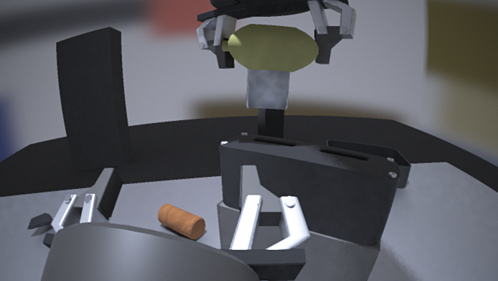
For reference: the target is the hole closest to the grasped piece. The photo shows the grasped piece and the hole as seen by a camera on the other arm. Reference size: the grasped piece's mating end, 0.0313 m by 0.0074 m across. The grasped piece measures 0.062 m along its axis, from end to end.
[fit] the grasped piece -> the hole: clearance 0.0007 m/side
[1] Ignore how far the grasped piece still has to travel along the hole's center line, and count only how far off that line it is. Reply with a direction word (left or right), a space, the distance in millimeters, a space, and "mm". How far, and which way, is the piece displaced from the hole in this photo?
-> left 5.9 mm
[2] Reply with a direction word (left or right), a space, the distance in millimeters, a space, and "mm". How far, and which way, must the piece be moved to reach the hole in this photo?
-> right 5.9 mm
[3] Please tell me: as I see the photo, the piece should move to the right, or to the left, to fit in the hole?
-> To the right
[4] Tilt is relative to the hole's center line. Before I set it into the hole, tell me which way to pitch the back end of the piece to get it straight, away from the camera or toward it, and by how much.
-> Away from the camera by 2°
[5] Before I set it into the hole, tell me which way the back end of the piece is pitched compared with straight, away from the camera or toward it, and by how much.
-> Toward the camera by 2°
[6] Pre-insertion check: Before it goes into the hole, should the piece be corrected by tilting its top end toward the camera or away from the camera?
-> Its top end should be tilted 2° away from the camera.
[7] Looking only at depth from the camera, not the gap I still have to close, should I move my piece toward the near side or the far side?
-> Toward the near side.
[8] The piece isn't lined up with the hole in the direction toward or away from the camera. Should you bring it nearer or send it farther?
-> Nearer
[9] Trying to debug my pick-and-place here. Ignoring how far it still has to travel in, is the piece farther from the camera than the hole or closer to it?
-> Farther
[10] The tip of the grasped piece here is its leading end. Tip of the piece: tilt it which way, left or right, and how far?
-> 3° to the right
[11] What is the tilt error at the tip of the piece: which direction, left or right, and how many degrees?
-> Left, 3°
